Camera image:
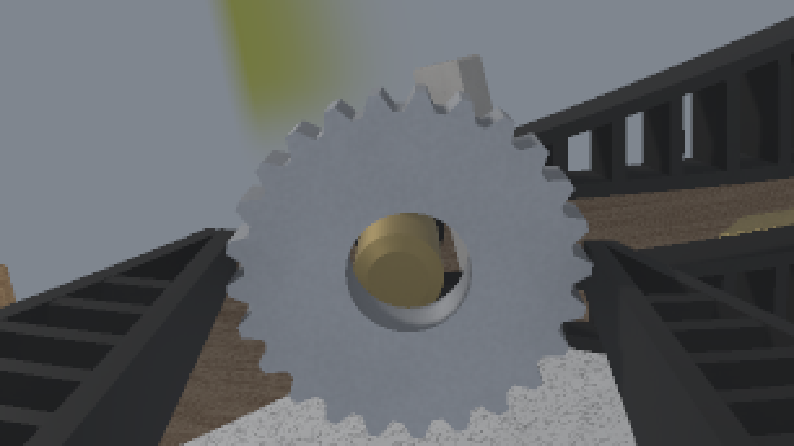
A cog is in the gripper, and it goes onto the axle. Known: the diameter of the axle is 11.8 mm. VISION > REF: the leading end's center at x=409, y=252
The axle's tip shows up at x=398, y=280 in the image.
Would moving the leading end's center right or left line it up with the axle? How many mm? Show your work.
Leading end at x=409, y=252, axle at x=398, y=280
Gap along the axis ≈ 3.8 mm
Pushed straight on, it lands at x=409, y=245
Its miss has a component of 11.0 px right
Scale that way ≈ 7.86 px/mm
Offset = 11.0 / 7.86 = 1.4 mm
Answer: left, 1.4 mm
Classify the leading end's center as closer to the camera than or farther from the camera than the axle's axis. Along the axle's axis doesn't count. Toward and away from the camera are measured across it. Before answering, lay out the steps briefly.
Leading end at x=409, y=252, axle at x=398, y=280
Gap along the axis ≈ 3.8 mm
Pushed straight on, it lands at x=409, y=245
Its miss has a component of 35.5 px closer to the camera
Scale that way ≈ 7.42 px/mm
Offset = 35.5 / 7.42 = 4.8 mm
Answer: closer
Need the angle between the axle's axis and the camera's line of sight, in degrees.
16°
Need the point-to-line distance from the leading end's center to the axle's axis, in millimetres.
5.0 mm
